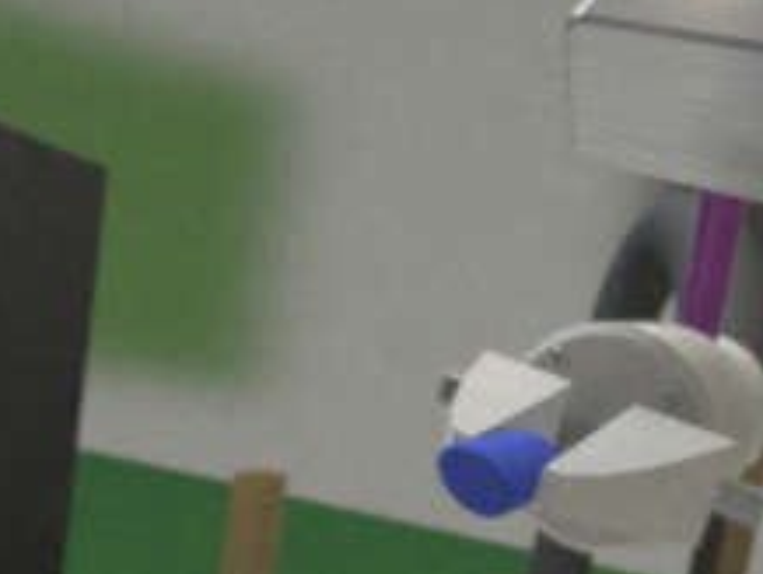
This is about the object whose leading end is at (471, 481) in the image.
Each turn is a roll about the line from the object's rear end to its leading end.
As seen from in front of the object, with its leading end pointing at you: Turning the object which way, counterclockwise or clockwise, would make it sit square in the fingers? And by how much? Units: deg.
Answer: 18 degrees counterclockwise
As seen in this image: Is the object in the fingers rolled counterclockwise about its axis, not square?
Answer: No
